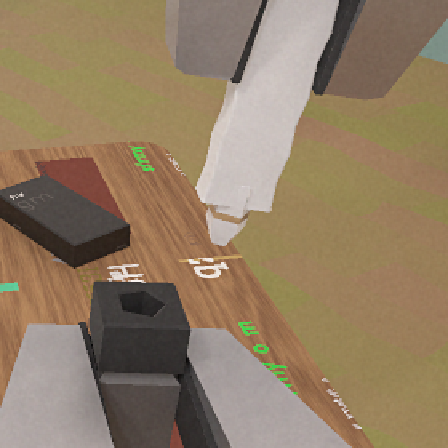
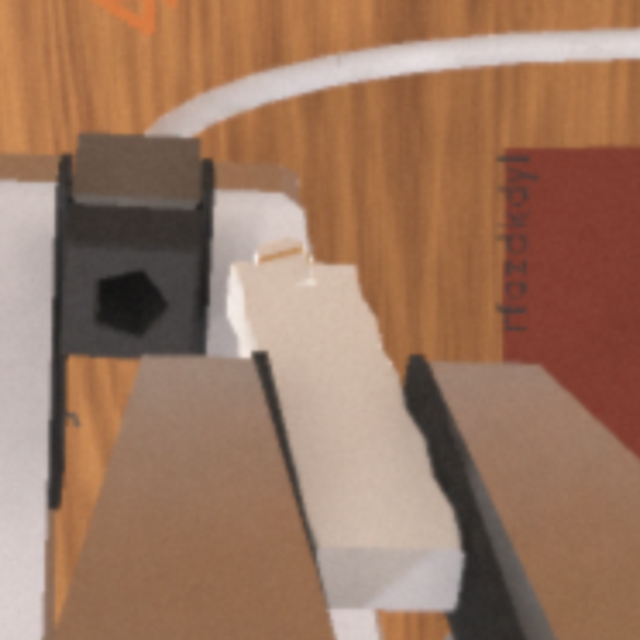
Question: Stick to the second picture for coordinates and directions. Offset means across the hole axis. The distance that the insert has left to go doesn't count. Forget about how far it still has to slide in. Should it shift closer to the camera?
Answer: No
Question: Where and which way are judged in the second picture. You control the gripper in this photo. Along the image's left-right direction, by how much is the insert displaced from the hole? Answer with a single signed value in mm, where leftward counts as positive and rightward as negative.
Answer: -11.2 mm
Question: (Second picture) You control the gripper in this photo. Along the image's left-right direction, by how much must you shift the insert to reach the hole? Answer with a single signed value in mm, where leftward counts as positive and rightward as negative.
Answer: +11.2 mm
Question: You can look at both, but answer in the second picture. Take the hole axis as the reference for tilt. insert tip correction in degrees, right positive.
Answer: 6
